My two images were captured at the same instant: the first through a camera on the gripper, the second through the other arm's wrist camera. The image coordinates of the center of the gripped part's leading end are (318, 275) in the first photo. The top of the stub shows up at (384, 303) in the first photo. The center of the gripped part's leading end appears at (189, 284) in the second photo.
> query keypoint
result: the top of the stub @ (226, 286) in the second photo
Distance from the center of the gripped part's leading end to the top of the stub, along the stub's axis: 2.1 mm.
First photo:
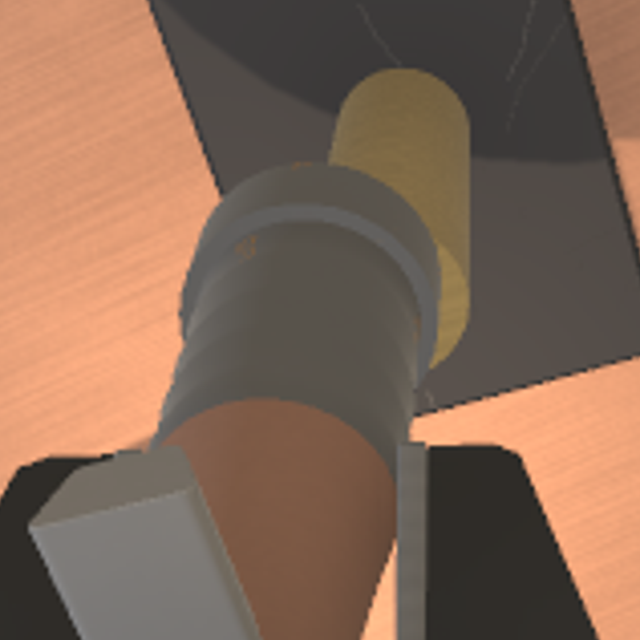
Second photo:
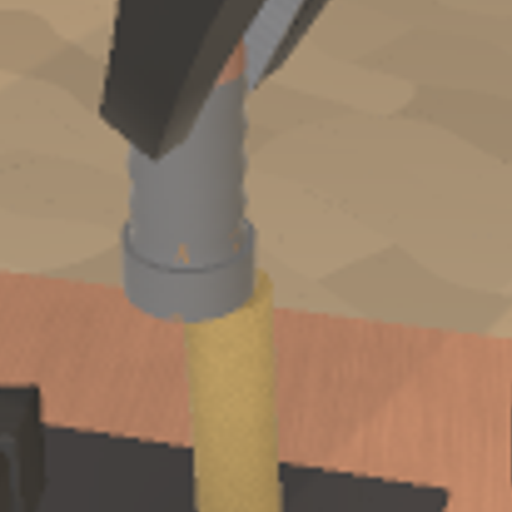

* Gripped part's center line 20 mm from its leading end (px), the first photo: (293, 399)
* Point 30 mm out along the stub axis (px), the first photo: (365, 471)
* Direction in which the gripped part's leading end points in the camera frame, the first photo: [-0.05, -0.49, 0.87]
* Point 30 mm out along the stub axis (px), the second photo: (215, 94)
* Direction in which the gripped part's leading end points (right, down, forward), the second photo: [-0.01, 0.82, 0.57]
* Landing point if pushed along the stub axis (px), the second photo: (190, 296)
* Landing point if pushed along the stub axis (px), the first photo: (320, 266)

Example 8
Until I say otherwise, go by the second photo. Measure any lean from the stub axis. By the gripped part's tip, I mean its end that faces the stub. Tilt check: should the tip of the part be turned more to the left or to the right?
right

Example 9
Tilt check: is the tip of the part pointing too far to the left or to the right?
left

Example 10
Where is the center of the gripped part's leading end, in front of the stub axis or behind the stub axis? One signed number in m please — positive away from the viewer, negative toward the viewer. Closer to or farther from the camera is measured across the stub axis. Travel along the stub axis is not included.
-0.002

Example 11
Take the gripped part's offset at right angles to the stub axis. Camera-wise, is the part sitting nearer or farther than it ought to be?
nearer

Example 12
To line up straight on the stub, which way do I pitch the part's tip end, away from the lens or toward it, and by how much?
Toward the lens, 3.2°

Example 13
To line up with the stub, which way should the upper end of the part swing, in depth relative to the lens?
Away from the lens

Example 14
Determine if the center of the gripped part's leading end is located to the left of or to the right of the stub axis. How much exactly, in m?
0.005 m left

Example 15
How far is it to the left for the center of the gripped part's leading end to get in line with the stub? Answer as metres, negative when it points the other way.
-0.005

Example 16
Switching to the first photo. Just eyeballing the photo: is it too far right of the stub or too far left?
It's too far left.
